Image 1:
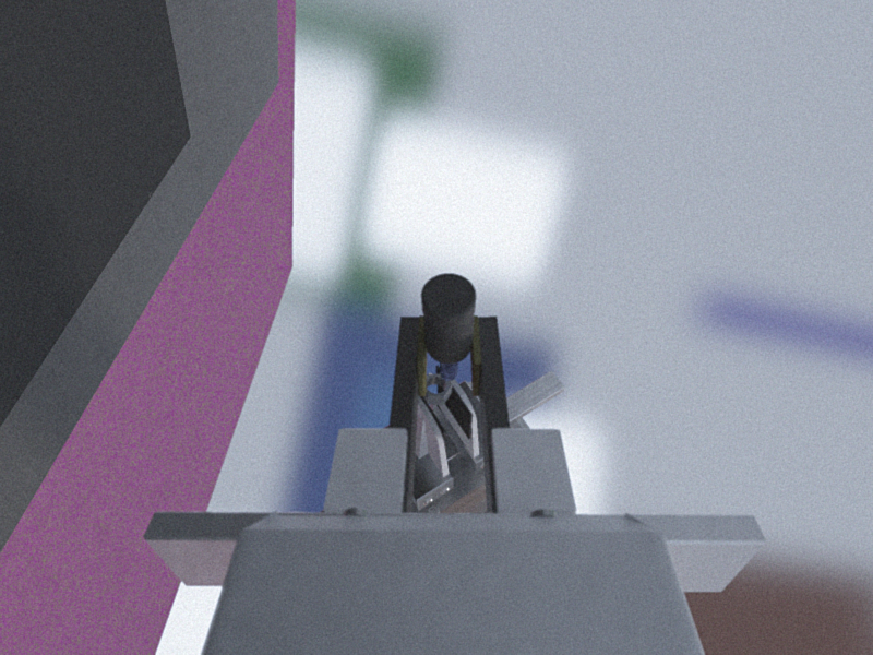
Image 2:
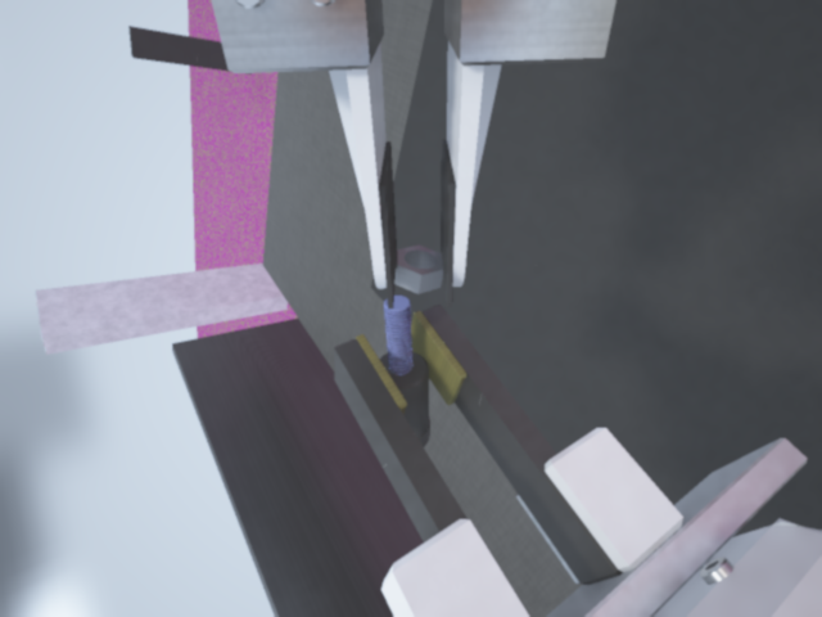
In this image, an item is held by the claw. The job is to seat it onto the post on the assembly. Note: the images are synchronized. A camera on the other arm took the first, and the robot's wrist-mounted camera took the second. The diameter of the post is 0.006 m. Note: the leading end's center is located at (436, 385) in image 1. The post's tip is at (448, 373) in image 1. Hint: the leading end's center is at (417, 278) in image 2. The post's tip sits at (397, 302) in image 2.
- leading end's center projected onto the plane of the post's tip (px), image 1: (435, 378)
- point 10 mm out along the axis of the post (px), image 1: (448, 386)
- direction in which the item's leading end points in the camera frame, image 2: [-0.13, 0.76, 0.64]
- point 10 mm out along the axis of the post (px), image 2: (394, 263)
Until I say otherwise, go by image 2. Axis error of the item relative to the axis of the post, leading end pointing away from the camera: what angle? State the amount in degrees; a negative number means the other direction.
+3.7
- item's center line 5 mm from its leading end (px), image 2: (420, 259)
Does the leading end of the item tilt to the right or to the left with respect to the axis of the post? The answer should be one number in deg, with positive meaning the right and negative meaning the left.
-9.0
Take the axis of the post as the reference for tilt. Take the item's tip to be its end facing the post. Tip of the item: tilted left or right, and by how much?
Left by 9.0°
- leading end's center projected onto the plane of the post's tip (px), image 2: (417, 299)
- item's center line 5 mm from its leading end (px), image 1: (435, 392)
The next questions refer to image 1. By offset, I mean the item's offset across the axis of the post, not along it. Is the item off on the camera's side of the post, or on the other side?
the camera's side
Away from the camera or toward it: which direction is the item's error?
Toward the camera.
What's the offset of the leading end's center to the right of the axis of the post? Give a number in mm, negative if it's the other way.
-4.4
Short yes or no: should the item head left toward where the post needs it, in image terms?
No
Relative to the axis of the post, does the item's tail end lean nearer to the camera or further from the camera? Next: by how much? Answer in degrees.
7.6 degrees nearer
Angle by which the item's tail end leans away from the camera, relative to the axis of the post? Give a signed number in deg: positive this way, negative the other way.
-7.6
